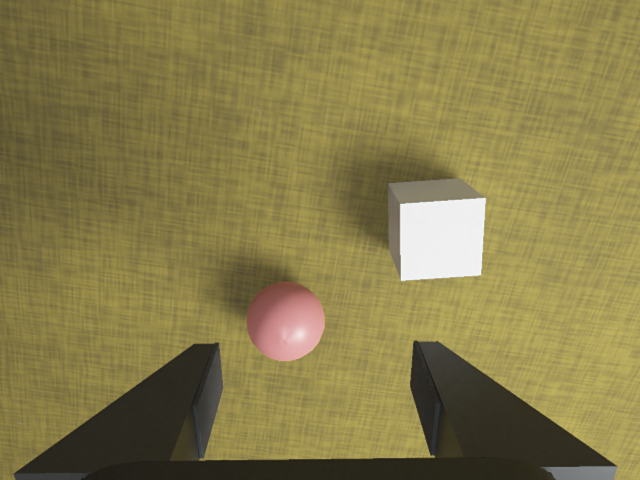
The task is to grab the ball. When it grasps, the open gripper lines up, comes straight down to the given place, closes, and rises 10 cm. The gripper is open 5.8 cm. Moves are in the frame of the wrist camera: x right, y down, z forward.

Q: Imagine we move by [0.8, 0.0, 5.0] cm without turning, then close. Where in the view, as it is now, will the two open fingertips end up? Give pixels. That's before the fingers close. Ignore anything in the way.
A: [267, 333] and [407, 332]

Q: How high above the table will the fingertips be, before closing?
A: 2.5 cm

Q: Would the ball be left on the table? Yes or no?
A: Yes

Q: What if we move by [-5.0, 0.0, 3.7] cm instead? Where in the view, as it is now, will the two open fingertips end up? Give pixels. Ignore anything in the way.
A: [112, 340] and [263, 338]

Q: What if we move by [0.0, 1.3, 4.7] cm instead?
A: [246, 365] and [388, 363]
